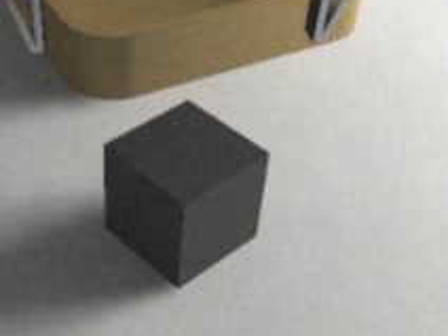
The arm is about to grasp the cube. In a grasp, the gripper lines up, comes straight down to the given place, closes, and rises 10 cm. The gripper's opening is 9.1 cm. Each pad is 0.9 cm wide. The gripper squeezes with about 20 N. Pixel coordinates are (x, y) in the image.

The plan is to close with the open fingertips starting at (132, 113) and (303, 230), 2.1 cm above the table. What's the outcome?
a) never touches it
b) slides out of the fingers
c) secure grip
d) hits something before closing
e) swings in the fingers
c
